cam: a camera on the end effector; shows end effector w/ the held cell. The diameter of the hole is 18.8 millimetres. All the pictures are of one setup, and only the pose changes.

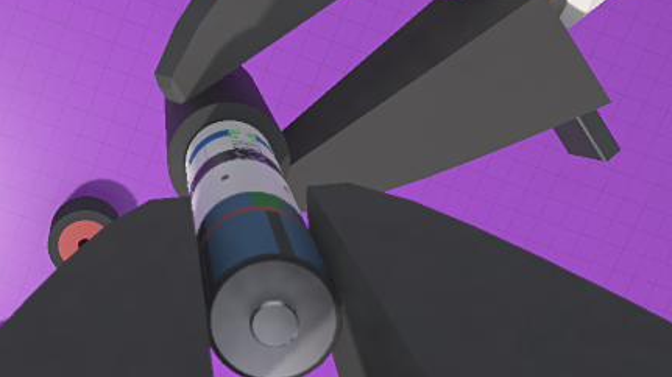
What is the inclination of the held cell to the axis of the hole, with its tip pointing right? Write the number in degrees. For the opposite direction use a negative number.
0
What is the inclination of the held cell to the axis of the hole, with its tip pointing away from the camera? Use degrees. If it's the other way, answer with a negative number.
0
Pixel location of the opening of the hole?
(228, 162)
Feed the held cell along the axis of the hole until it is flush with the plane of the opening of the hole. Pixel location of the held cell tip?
(229, 162)

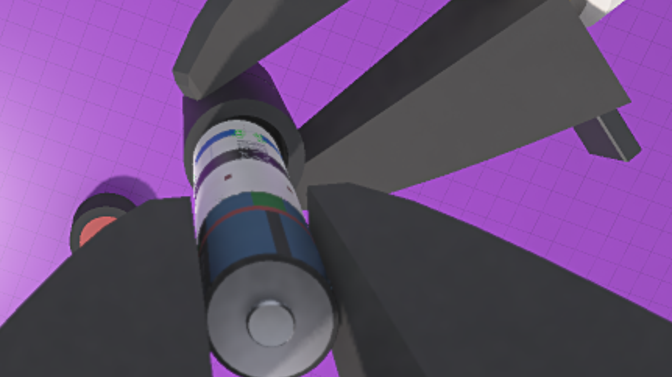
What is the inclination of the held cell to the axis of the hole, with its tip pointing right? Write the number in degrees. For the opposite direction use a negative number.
0
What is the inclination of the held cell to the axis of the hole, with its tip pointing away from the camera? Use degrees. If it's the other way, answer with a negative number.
0
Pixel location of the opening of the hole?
(244, 158)
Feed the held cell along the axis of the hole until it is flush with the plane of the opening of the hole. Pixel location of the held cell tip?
(235, 159)

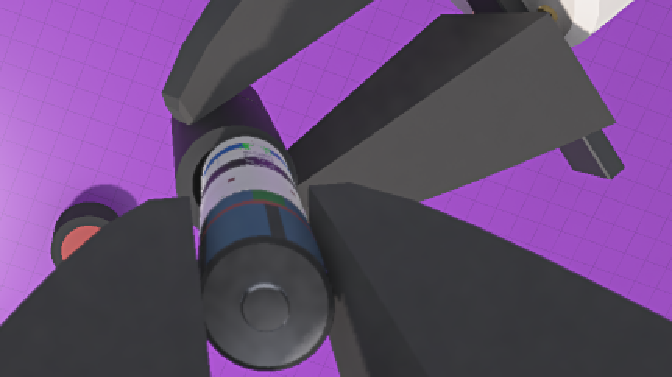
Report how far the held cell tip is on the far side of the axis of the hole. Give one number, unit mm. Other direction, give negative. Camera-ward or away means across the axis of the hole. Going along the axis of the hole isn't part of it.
-1
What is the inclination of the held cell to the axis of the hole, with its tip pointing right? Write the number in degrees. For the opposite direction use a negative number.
2
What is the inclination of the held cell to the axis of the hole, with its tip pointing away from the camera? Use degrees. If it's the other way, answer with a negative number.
6
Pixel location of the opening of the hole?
(236, 184)
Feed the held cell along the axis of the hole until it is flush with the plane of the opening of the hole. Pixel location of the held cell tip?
(245, 177)
